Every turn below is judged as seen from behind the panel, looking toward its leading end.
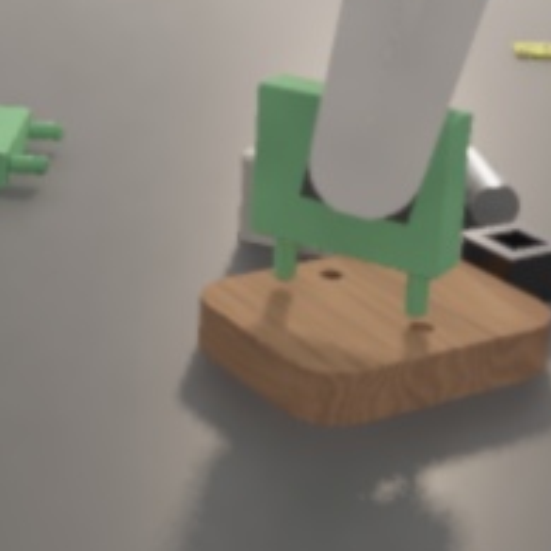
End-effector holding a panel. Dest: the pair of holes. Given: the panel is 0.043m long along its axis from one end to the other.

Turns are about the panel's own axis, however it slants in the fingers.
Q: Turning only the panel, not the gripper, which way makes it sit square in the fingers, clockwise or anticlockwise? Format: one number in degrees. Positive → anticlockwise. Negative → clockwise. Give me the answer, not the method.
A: 25
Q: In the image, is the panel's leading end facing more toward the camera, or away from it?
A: away
